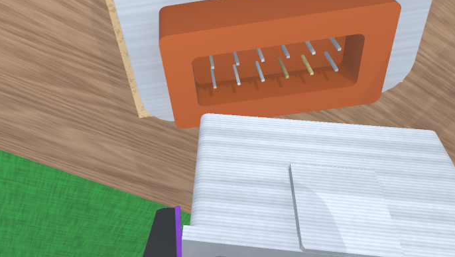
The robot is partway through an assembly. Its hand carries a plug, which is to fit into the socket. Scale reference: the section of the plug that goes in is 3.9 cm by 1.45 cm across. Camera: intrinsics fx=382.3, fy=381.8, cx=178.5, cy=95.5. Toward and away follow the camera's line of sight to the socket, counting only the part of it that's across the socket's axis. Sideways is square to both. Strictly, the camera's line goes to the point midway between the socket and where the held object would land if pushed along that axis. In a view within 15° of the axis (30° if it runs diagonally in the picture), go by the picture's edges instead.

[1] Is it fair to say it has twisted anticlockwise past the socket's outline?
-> No
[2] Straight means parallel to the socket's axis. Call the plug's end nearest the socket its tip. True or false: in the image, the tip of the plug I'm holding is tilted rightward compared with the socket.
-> True
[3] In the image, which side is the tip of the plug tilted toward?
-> Right
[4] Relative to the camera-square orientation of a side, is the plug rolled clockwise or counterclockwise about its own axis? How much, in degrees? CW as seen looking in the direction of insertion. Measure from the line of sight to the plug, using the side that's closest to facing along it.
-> Clockwise, 19 deg
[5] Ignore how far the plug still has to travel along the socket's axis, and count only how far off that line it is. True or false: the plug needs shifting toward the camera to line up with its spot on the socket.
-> False
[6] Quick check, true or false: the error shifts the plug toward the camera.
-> True
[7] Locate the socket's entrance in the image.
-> (276, 72)
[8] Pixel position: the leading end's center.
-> (307, 149)
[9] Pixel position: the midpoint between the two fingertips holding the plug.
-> (311, 210)
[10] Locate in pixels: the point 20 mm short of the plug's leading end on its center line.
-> (328, 255)
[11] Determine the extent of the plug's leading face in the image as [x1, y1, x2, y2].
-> [198, 111, 438, 184]
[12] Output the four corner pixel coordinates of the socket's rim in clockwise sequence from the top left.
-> (191, 58), (366, 32), (356, 85), (198, 107)
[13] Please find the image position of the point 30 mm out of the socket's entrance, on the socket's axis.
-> (317, 169)
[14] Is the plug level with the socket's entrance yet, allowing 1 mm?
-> No
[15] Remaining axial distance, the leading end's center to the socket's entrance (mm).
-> 27.2 mm
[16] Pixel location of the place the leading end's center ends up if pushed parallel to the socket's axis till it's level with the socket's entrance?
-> (272, 65)
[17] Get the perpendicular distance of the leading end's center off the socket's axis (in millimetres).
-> 2.5 mm
